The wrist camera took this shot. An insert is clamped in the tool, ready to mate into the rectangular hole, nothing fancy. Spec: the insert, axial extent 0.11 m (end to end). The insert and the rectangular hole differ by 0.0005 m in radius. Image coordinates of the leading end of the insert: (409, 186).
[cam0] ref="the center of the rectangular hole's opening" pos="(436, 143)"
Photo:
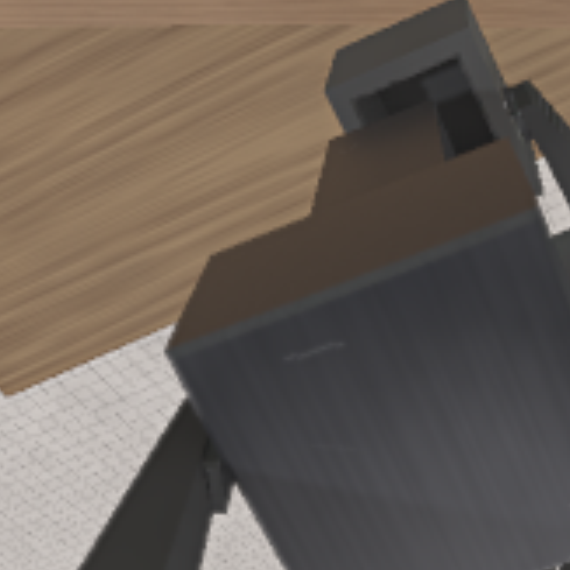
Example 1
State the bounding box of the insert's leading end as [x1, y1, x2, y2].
[329, 98, 486, 270]
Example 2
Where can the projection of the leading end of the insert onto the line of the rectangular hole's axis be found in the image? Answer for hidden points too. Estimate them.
(436, 166)
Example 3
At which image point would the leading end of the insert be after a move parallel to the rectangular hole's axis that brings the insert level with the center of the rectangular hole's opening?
(410, 162)
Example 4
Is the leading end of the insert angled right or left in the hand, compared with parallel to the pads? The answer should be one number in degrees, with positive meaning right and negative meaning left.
-2
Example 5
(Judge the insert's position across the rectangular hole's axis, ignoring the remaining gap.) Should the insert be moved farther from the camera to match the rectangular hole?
No
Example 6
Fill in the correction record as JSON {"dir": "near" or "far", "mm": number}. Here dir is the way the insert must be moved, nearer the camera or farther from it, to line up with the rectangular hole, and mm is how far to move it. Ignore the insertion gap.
{"dir": "near", "mm": 4.6}
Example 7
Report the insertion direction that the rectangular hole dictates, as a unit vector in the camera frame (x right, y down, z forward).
[-0.01, -0.38, 0.93]
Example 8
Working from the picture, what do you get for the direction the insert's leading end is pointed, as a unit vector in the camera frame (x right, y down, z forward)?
[-0.04, -0.25, 0.97]
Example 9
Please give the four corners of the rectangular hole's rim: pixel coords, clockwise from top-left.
(355, 102), (456, 57), (515, 183), (417, 224)
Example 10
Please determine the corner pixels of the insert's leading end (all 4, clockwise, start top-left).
(329, 140), (432, 98), (486, 231), (386, 270)
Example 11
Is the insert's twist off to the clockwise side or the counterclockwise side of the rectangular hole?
clockwise
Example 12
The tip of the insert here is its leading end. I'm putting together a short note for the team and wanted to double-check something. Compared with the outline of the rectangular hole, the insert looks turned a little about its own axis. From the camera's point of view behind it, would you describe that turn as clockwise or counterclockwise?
Clockwise
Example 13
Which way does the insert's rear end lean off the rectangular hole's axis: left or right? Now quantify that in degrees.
Right, 2°
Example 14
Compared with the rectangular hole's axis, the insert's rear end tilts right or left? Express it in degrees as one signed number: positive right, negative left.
2
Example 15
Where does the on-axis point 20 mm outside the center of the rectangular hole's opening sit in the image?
(436, 179)
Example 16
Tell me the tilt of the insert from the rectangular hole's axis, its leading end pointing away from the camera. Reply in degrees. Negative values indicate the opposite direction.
8
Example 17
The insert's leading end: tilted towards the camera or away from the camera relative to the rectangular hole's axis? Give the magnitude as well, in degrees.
Away, 8°
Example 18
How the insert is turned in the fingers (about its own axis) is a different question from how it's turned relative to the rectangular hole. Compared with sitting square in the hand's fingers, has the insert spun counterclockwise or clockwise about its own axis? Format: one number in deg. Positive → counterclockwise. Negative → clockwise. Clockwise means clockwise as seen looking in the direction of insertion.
21
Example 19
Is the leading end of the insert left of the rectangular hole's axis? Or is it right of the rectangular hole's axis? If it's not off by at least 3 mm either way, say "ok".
Left
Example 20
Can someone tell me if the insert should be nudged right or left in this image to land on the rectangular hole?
It should be nudged right.
